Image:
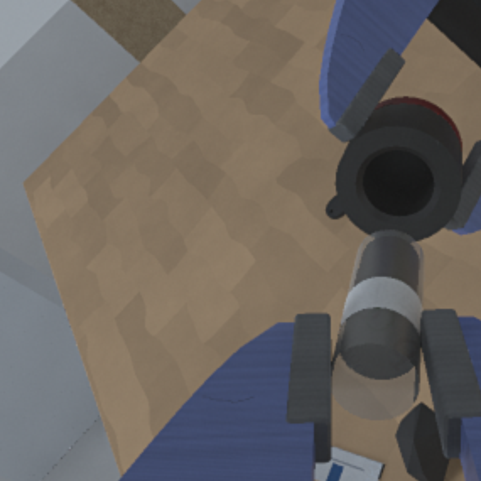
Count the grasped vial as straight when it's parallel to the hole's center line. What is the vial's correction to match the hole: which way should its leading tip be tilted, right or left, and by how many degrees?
Right, 2.0 degrees
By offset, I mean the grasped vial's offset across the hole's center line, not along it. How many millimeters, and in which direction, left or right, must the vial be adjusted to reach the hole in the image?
2.2 mm, left
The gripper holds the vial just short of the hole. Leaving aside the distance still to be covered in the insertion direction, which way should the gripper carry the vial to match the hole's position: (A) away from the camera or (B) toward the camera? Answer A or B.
B
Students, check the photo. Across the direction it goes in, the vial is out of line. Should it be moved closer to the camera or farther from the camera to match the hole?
Closer
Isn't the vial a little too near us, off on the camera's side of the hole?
No
